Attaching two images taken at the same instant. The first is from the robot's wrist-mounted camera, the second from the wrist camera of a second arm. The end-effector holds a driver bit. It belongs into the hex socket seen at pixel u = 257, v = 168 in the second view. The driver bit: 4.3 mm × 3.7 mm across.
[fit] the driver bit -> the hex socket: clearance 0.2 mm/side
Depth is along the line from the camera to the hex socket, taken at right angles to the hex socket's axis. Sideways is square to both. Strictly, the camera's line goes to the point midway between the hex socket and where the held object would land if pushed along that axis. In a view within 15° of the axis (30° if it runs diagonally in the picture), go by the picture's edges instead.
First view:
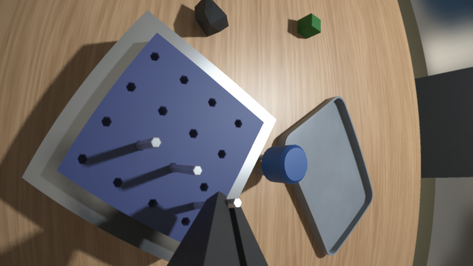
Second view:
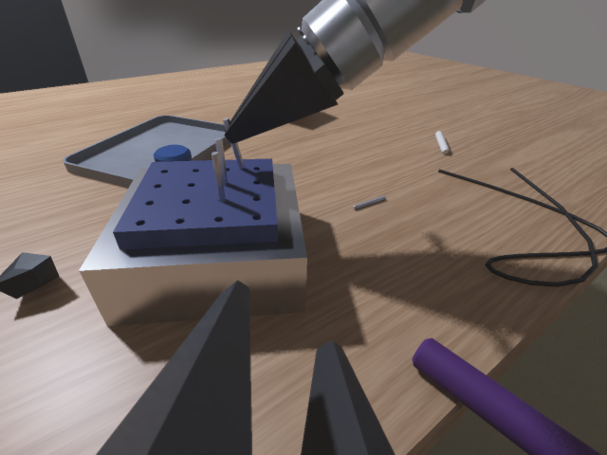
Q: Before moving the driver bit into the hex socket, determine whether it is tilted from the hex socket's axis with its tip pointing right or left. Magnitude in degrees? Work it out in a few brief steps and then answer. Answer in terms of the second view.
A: Tip at (242, 167)
30 mm back along its center line: (228, 126)
If it were straight, that would be at (238, 125)
The difference has a component of 9.8 px left
At about 1.58 px/mm, that's 9.8 / 1.58 = 6.2 mm
Its tail end leans asin(6.2 / 30) = 12° that way, so its tip points right
=> 12 degrees right

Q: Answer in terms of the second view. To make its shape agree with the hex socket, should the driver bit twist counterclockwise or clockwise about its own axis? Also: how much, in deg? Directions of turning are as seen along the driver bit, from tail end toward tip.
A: Hard to tell from this view: probably between 25 degrees clockwise and 7 degrees counterclockwise. A closer look or another angle would help.

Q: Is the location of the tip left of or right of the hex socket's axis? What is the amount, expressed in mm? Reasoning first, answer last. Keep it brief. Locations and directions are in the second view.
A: Tip at (242, 167), hex socket at (257, 168)
Gap along the axis ≈ 0.5 mm
Pushed straight in, it lands at (242, 168)
Its miss has a component of 14.8 px left
Scale that way ≈ 1.45 px/mm
Offset = 14.8 / 1.45 = 10.2 mm
=> 10.2 mm left
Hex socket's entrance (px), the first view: (185, 221)
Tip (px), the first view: (196, 205)
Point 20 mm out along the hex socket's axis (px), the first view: (201, 231)
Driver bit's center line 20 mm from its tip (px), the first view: (217, 204)
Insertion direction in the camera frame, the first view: [-0.54, 0.09, 0.84]
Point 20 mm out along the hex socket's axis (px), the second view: (255, 141)
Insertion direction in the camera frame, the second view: [-0.02, 0.80, 0.59]
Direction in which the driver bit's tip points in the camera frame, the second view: [0.19, 0.77, 0.61]
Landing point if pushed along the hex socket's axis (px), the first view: (195, 205)
